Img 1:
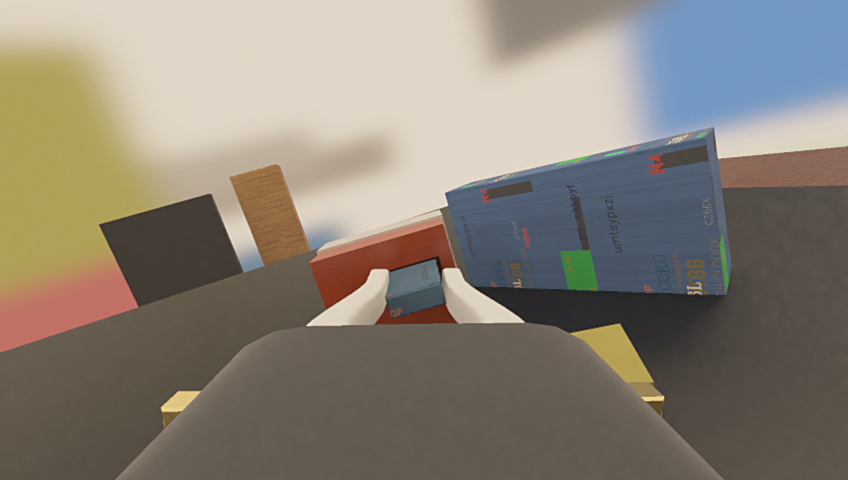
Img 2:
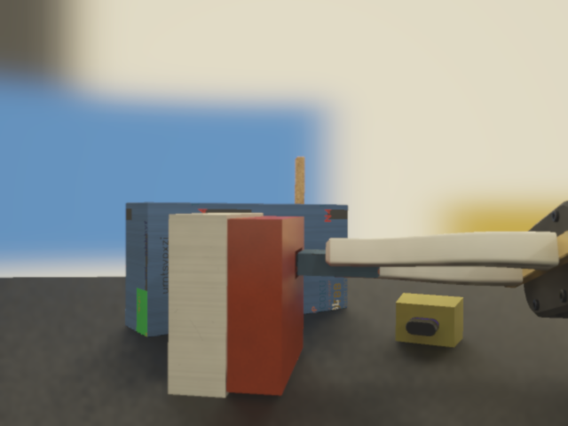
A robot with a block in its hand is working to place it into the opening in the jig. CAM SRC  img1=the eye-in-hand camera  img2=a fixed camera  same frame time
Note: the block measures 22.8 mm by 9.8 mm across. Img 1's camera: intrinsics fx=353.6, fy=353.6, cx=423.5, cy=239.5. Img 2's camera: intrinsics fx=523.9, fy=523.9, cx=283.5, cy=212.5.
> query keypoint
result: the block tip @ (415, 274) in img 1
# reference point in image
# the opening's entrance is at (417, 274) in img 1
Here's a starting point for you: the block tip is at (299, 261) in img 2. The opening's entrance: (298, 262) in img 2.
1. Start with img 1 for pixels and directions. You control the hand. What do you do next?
Move the block 1.0 mm right. Then slide it straight in.
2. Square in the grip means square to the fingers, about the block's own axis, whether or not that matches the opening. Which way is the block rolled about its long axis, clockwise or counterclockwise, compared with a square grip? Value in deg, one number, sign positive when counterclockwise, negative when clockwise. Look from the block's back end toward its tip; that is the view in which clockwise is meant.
16
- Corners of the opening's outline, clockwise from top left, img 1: (389, 270), (438, 255), (445, 279), (396, 293)
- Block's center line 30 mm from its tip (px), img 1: (415, 295)
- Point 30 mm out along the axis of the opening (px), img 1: (418, 295)
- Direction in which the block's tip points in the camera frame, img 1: [-0.03, -0.20, 0.98]
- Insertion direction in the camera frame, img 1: [-0.03, -0.19, 0.98]
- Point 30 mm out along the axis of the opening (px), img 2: (364, 264)
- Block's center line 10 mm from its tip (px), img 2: (320, 262)
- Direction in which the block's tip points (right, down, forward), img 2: [-0.99, -0.01, 0.16]
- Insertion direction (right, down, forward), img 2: [-0.99, -0.01, 0.15]
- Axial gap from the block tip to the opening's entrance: 0.2 mm
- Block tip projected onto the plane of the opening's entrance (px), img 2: (298, 261)
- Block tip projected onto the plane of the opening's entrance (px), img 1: (415, 274)
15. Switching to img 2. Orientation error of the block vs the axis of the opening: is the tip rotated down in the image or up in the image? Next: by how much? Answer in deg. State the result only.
0°
